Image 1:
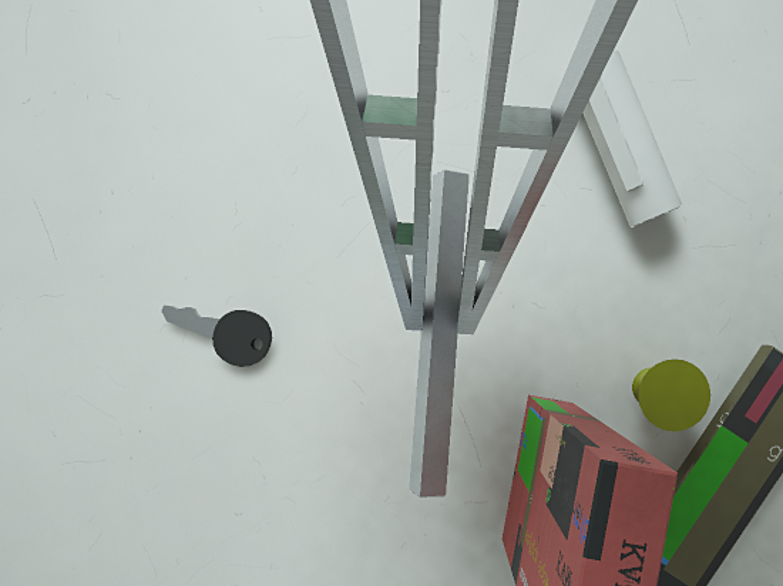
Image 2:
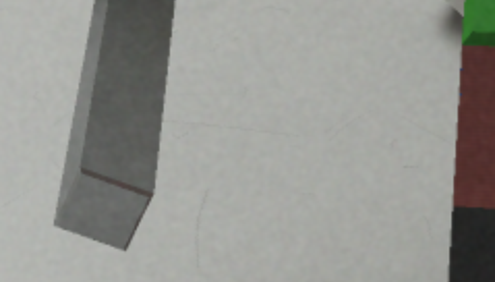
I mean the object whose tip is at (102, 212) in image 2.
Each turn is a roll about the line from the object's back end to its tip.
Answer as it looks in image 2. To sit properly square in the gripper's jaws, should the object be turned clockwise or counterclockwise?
Counterclockwise
